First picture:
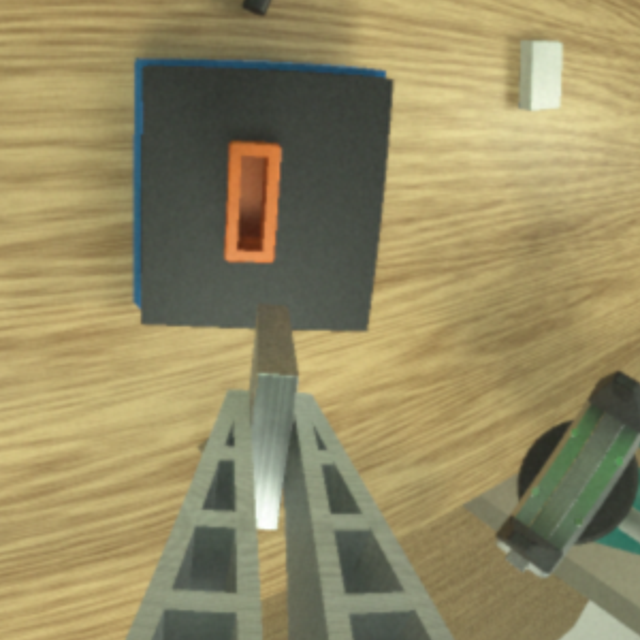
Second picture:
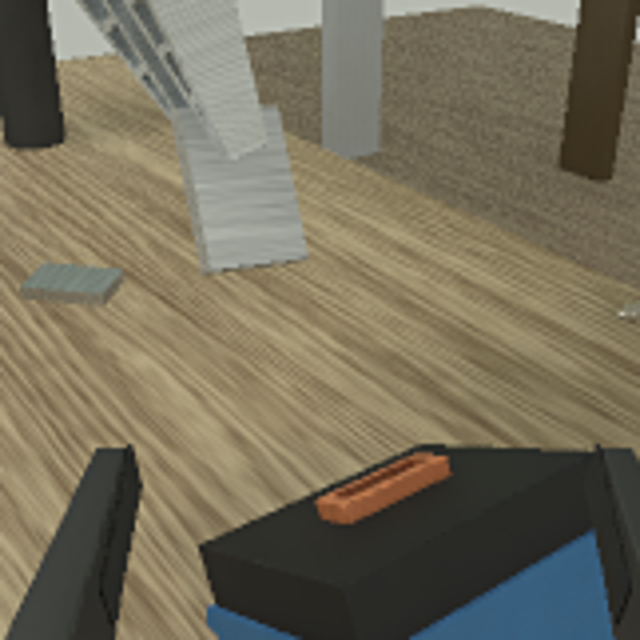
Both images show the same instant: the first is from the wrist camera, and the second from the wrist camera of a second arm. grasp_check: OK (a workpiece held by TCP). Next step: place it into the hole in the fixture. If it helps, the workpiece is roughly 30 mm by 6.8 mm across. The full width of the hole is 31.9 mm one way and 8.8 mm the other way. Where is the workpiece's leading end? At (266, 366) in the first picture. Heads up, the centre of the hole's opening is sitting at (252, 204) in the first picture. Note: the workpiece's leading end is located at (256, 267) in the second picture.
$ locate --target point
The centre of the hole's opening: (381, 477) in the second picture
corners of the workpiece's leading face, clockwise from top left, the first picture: (257, 303), (287, 305), (273, 425), (245, 422)
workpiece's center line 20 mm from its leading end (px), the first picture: (266, 400)
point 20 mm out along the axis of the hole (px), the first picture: (256, 221)
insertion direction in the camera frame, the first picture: [0.04, -0.29, 0.96]
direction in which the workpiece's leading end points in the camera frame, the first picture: [0.10, -0.15, 0.98]
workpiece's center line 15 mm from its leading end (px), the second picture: (245, 214)
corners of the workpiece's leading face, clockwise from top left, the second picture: (201, 275), (211, 271), (308, 258), (297, 263)
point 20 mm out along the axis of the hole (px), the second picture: (363, 413)
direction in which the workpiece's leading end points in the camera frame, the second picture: [0.20, 0.98, -0.02]
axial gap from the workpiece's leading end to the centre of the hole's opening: 70 mm
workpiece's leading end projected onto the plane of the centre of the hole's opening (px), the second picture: (325, 504)
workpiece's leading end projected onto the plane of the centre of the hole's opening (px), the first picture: (251, 266)
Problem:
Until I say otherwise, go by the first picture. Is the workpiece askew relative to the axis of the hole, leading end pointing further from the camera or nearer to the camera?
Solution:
further
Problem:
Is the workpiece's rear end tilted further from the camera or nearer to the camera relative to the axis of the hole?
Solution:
nearer
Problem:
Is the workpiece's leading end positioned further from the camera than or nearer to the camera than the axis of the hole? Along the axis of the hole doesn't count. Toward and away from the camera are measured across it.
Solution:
further
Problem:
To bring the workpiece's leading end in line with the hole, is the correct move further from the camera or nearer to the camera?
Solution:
nearer
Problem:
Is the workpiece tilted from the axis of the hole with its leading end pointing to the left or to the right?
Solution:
right
